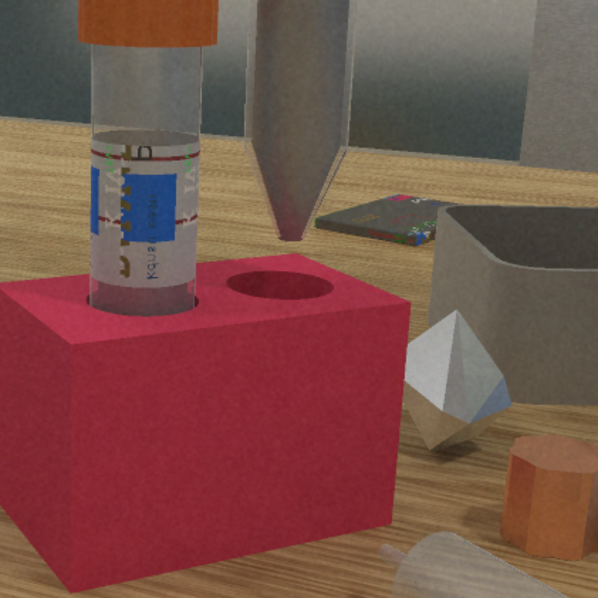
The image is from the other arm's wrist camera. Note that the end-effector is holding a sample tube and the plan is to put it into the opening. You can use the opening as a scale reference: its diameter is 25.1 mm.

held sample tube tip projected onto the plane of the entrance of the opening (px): (288, 287)
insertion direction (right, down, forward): [-0.02, 0.95, 0.30]
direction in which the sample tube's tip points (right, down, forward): [-0.02, 0.95, 0.31]
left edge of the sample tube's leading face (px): (278, 238)
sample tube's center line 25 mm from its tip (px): (296, 128)

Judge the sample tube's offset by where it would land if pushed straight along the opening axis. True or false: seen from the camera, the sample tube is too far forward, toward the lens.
True

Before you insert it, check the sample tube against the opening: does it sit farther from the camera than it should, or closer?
Closer

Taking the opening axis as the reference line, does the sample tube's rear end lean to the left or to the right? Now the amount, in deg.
0°

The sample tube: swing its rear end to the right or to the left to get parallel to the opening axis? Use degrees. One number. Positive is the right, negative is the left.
0
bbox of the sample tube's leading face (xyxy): [278, 235, 303, 241]
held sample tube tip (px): (290, 238)
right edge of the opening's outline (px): (333, 287)
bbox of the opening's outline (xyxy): [226, 270, 333, 299]
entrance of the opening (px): (279, 284)
